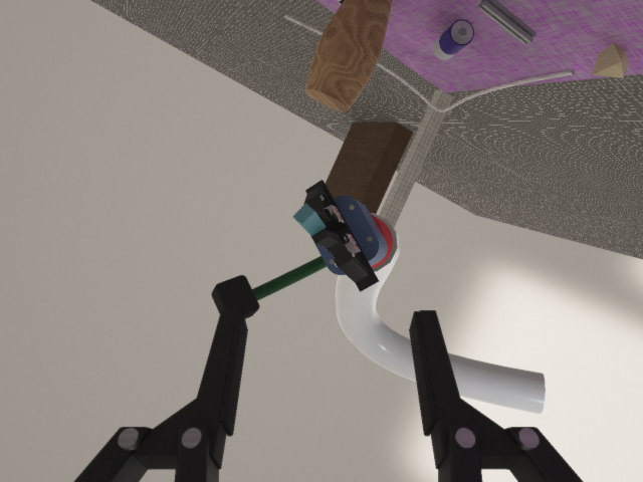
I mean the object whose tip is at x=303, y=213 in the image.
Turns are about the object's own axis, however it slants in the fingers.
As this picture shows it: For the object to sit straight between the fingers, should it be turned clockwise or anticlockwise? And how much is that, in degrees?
19° clockwise

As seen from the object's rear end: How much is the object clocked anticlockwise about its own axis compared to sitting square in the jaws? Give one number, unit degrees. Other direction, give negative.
-19

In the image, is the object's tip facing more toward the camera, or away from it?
Toward

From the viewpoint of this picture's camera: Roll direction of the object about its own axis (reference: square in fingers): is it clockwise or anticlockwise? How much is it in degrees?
19° anticlockwise

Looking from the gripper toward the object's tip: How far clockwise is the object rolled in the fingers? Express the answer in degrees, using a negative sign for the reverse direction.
19
